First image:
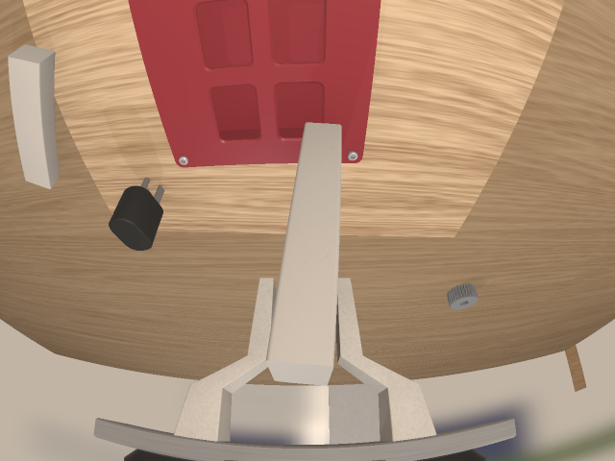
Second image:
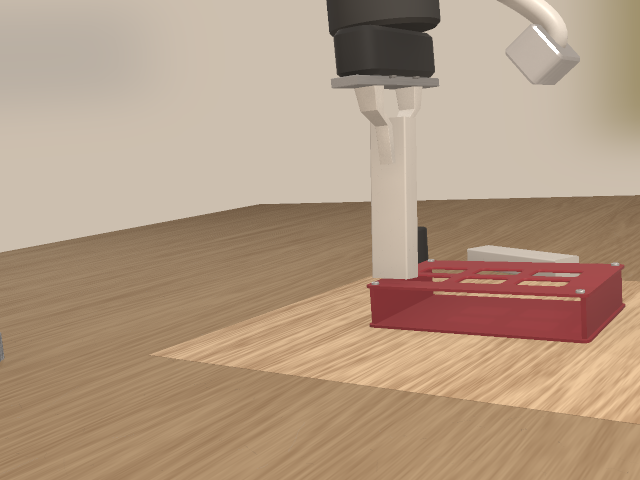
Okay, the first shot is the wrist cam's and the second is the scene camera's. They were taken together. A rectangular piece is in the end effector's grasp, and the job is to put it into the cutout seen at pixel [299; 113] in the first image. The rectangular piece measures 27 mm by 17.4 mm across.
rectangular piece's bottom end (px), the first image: (322, 146)
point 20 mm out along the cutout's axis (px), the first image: (299, 136)
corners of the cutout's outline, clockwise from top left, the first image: (275, 84), (322, 83), (321, 139), (279, 139)
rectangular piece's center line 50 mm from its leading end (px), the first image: (315, 223)
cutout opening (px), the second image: (426, 277)
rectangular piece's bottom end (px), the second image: (395, 277)
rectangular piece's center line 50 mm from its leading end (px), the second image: (394, 204)
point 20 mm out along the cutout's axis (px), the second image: (424, 249)
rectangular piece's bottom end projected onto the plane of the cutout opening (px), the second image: (395, 280)
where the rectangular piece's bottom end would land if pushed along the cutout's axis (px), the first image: (322, 144)
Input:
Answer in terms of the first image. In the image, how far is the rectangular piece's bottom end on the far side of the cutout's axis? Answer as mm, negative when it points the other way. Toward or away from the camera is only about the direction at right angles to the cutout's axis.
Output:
18
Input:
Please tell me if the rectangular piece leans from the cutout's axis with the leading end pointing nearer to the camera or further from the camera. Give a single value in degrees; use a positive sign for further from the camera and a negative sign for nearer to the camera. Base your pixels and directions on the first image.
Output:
0.5
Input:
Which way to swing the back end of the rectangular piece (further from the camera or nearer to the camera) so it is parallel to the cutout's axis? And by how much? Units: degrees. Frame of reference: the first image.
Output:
further, 0.5 degrees
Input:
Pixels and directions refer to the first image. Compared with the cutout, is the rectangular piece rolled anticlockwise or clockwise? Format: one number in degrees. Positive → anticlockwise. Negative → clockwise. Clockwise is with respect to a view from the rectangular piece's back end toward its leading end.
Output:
-0.6
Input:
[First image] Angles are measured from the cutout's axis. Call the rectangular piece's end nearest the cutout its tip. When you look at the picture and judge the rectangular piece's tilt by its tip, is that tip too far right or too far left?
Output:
The tip is too far right.
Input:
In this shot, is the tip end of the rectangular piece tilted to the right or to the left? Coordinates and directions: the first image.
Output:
It's tilted to the right.
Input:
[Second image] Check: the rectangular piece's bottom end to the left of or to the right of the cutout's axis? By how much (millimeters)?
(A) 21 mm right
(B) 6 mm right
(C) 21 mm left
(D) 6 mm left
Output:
C
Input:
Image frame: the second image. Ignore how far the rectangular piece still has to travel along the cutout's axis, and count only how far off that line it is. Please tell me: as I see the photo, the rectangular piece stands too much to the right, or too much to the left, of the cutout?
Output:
Too much to the left
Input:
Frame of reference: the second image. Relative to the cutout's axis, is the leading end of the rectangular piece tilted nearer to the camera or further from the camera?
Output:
nearer
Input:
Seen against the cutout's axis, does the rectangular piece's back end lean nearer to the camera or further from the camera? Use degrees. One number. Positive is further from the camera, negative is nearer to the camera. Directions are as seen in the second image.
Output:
4.6
